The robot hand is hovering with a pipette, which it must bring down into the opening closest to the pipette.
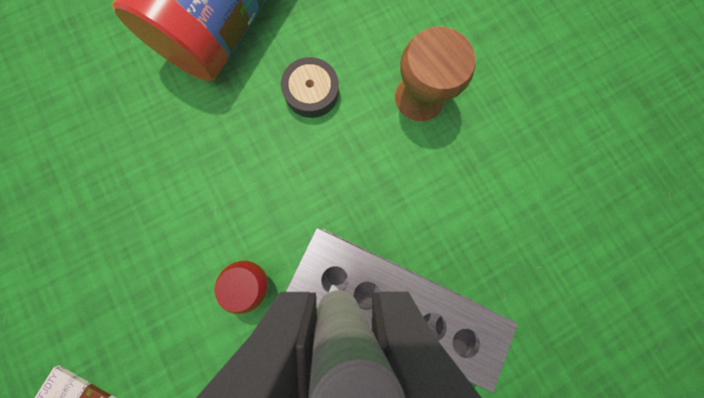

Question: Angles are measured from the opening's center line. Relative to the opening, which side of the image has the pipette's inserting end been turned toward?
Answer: Left

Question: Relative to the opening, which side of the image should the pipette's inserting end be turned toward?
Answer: Right

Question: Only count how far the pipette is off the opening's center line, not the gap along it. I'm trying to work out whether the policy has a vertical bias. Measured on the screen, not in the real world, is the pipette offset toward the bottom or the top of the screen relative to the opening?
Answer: Bottom

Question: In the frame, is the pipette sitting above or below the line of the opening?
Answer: Below
